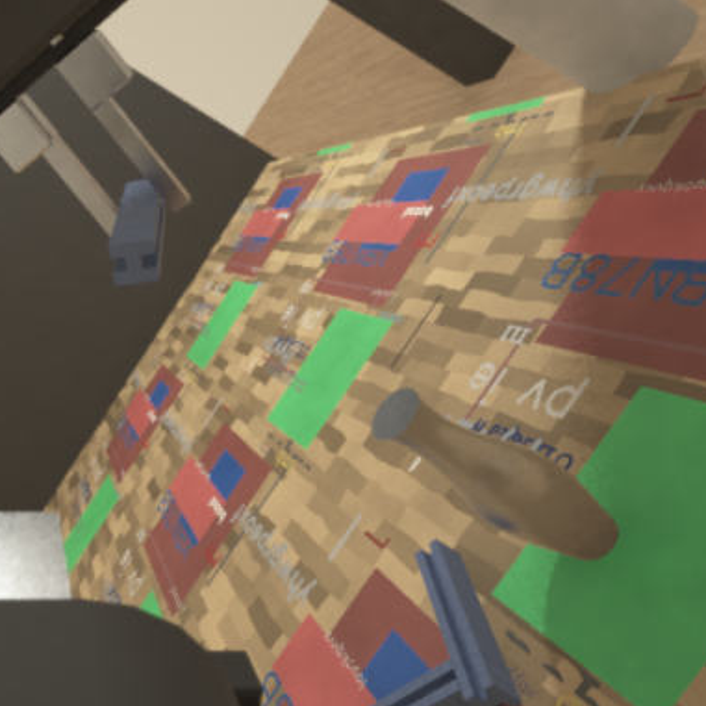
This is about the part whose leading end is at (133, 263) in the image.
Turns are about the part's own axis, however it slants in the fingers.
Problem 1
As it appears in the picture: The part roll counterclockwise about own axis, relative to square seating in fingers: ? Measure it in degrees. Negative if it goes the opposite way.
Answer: -29
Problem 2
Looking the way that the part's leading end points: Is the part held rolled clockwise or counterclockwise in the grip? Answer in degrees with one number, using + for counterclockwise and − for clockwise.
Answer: +29
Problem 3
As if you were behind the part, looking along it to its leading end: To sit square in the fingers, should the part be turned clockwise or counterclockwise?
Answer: Clockwise
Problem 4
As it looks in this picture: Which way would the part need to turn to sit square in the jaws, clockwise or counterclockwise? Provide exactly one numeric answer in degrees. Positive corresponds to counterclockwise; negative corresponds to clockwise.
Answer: +29
